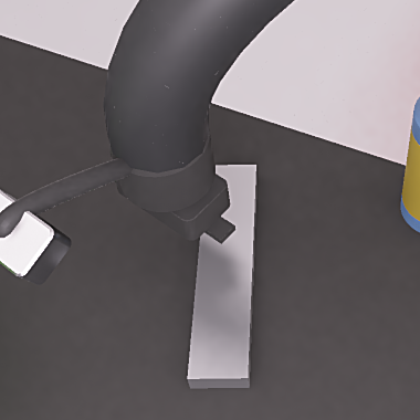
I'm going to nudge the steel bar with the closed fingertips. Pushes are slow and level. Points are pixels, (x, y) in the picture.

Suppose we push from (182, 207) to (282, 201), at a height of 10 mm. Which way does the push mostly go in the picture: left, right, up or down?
right

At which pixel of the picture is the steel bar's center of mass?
(226, 267)

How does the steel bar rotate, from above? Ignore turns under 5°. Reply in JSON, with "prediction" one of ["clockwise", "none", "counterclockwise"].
{"prediction": "clockwise"}
